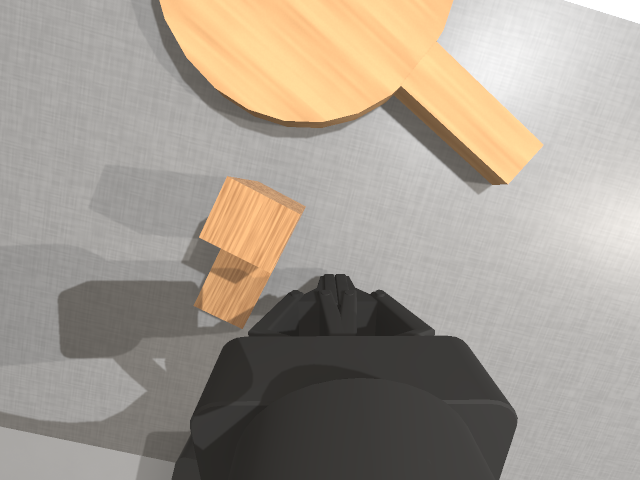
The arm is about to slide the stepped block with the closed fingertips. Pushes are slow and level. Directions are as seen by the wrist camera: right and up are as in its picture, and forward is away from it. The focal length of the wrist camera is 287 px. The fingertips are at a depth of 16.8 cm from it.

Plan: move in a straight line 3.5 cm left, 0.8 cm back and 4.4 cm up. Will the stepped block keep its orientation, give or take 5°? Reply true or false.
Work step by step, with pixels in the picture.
The push goes from (334, 292) to (272, 216).
In the picture, it goes mostly up.
The center of mass is at (255, 238). Projected to the push's height, it's at (260, 233).
The push's line passes right of the center of mass.
Pushing up, right of the center of mass, turns it counterclockwise.
Answer: false

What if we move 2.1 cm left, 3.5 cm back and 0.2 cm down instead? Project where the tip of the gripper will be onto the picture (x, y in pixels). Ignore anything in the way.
(292, 310)
